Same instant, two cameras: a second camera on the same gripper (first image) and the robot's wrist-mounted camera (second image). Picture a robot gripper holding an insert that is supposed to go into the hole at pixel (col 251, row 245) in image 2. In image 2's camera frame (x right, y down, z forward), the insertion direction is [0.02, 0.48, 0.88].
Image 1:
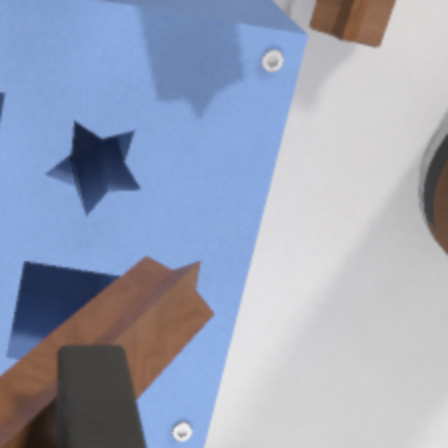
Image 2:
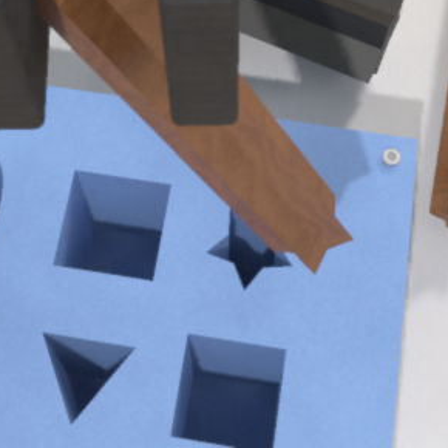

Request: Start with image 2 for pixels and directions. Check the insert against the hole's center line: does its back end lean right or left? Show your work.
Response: Tip at x=313, y=233
50 mm back along its center line: x=206, y=113
If it were straight, that would be at x=335, y=124
The difference has a component of 129.6 px left
At about 6.94 px/mm, that's 129.6 / 6.94 = 18.7 mm
Its back end leans asin(18.7 / 50) = 22° that way, so its tip points right
Answer: Left
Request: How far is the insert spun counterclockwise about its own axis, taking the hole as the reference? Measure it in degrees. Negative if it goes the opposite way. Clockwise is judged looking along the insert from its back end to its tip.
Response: 10
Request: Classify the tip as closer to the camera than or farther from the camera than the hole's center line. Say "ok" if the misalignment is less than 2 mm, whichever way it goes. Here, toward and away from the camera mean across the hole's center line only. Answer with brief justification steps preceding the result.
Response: Image 2: tip at x=313, y=233, hole at x=251, y=245
Image 1: tip at x=172, y=294, hole at x=96, y=166
Let g be the gap along the axis, d the offset away from image 2's camera, and s the offset to the right in image 2
s ≈ 11.8 mm
In image 2 it looks 2.8 mm out along the axis: 0.29 g + 0.95 d - 0.07 s = 2.8
In image 1 it looks 23.8 mm out along the axis: 0.27 g - 0.88 d + 0.39 s = 23.8
Solving: g = 41.9 mm, d = -9.0 mm
Answer: Closer
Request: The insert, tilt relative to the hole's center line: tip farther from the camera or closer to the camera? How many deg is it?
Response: 1° closer
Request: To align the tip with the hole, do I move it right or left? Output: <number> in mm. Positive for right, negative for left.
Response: -11.8
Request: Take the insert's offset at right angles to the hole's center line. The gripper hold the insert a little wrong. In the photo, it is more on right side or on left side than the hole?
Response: Right side
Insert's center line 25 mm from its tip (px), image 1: x=130, y=335
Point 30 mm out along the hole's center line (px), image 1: x=107, y=212
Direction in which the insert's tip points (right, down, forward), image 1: [0.38, -0.33, 0.86]
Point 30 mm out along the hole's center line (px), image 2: x=253, y=198
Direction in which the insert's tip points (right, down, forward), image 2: [0.39, 0.51, 0.77]
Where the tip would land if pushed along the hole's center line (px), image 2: x=301, y=294
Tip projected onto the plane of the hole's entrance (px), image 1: x=148, y=221
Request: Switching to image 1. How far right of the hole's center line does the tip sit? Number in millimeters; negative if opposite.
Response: 6.5
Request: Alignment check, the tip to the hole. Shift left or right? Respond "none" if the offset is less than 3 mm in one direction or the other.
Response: Left
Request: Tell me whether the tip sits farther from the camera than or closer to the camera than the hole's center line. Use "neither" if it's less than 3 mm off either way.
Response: Farther
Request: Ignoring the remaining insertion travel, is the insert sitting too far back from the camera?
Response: Yes.
